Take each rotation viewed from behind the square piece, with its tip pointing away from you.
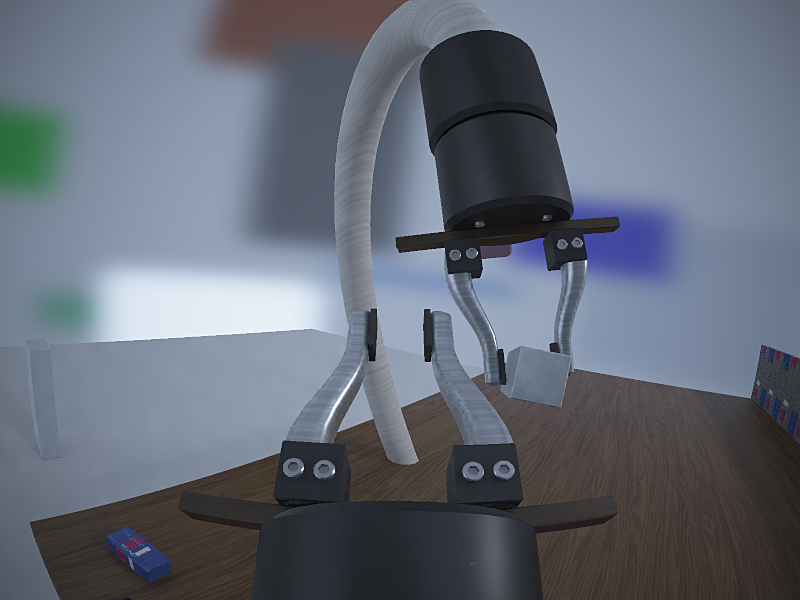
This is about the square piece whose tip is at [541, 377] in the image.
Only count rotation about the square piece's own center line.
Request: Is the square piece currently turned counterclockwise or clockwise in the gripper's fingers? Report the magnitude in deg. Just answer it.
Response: 18° counterclockwise
